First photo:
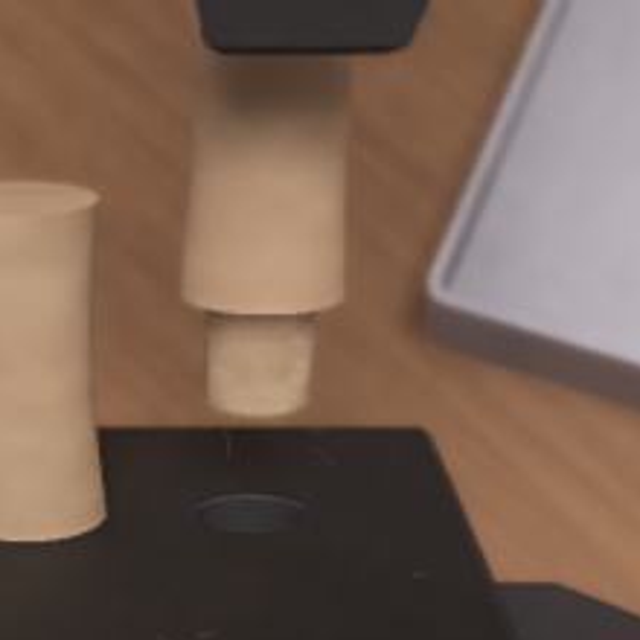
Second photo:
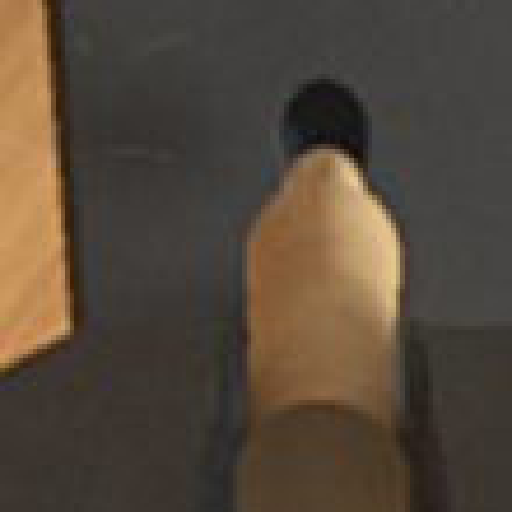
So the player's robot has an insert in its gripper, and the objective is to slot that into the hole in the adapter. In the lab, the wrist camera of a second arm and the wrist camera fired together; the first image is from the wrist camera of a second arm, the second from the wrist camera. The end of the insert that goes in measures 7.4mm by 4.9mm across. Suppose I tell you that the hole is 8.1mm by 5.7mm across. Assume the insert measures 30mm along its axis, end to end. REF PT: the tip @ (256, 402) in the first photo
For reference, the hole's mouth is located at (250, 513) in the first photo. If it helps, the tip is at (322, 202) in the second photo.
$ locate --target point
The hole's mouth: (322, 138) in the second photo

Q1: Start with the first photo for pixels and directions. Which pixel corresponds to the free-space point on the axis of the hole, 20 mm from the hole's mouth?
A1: (264, 231)

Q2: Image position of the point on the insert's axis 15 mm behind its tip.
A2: (267, 172)

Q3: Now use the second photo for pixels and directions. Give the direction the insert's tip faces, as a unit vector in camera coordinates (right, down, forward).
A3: [0.01, -0.58, 0.81]

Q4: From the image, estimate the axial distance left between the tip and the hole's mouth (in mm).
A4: 9 mm

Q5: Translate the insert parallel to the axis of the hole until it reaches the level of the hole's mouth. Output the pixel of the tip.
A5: (322, 138)

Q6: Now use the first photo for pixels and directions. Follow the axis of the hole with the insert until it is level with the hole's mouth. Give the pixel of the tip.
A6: (250, 513)

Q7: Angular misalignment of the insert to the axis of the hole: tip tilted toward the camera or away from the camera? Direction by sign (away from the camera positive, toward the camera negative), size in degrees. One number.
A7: 0

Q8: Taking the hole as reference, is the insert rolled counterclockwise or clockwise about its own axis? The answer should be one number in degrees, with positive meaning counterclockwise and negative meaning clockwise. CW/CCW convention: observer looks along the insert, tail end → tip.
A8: 0
